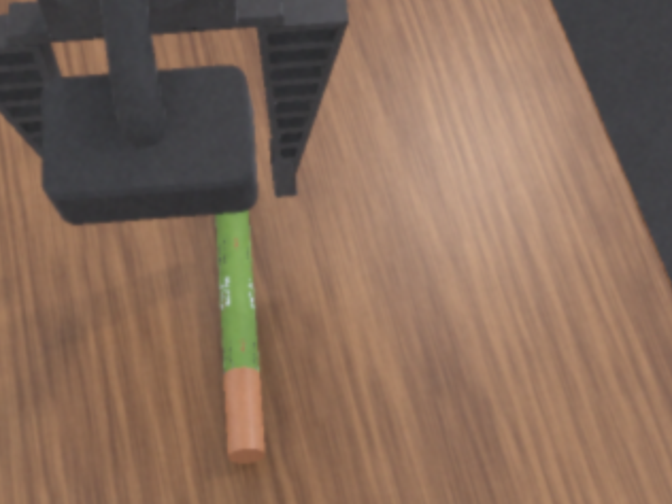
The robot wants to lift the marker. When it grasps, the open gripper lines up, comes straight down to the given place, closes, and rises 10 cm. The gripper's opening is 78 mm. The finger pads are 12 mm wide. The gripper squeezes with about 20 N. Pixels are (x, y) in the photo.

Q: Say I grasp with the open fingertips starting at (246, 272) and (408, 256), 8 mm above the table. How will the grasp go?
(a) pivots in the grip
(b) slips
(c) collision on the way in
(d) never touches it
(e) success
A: c
